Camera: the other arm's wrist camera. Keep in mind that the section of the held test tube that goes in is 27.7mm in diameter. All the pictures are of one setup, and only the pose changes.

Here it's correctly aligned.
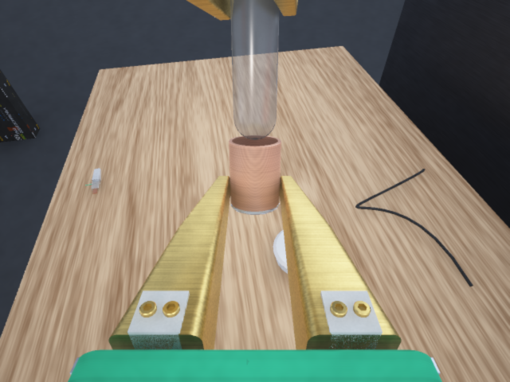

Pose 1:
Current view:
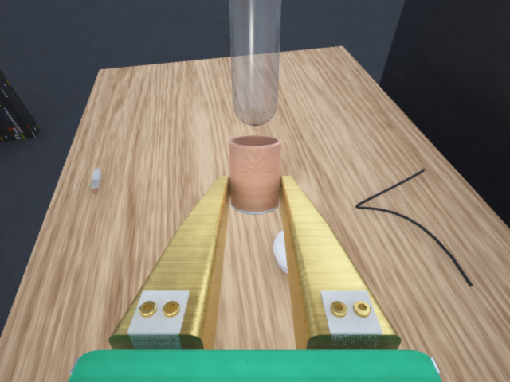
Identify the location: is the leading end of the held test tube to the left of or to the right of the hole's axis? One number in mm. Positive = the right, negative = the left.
-0.1

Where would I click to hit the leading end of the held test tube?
(254, 125)

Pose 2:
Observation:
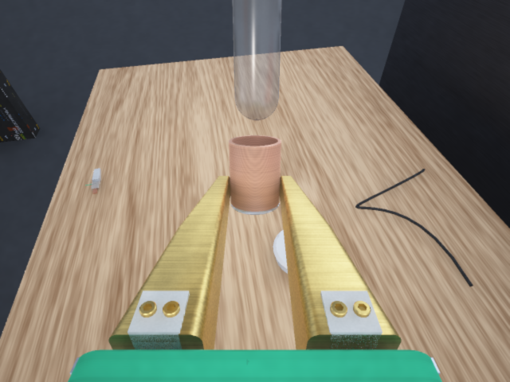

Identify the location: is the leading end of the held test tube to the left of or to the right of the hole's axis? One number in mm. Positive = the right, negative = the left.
1.1

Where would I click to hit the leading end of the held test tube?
(256, 119)

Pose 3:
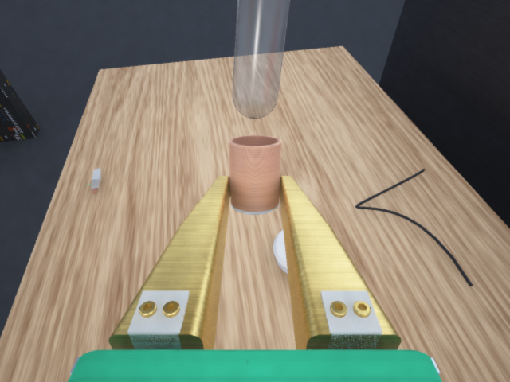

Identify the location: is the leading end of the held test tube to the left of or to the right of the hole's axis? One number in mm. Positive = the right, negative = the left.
-1.3

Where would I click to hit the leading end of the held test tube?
(253, 118)

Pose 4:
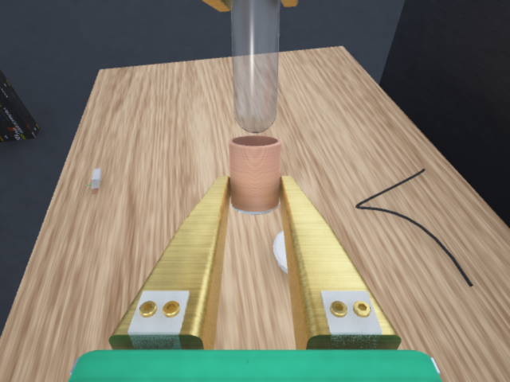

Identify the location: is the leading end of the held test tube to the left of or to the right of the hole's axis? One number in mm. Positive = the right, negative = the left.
0.2

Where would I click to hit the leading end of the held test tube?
(255, 132)

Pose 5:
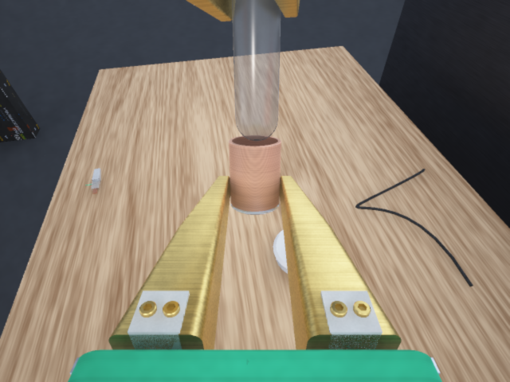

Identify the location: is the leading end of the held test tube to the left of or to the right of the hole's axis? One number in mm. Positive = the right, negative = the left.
1.2

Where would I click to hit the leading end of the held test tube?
(256, 140)

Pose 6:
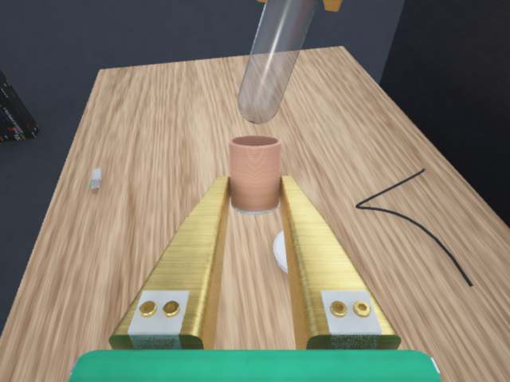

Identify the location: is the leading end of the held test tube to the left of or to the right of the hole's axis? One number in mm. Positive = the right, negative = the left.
-2.1

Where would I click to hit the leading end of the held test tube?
(251, 122)

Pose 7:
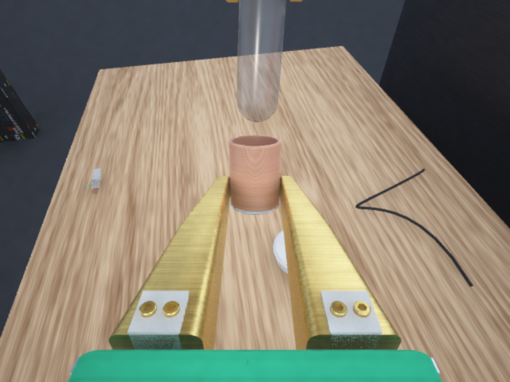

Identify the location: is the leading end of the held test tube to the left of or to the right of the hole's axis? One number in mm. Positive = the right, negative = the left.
0.8

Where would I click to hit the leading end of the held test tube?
(256, 121)
